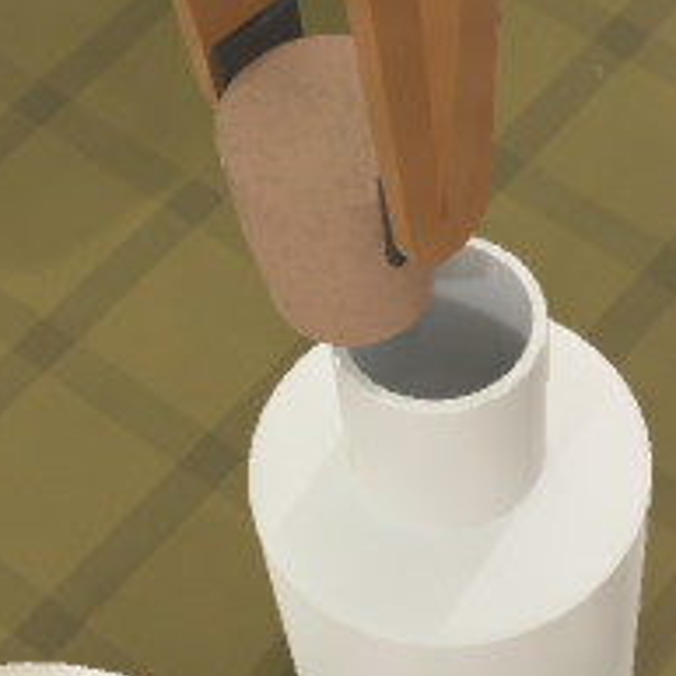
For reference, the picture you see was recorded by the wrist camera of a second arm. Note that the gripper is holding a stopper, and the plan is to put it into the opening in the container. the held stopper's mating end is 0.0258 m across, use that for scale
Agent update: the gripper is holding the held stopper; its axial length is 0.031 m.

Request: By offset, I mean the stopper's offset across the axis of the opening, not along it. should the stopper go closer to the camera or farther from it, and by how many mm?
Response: closer to the camera, 4.9 mm
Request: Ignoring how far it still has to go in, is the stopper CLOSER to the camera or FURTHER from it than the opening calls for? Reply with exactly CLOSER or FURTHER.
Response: FURTHER
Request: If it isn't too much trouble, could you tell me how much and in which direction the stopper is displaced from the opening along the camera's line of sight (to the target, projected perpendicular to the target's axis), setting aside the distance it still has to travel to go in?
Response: 4.9 mm away from the camera
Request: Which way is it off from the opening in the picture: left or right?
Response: Left
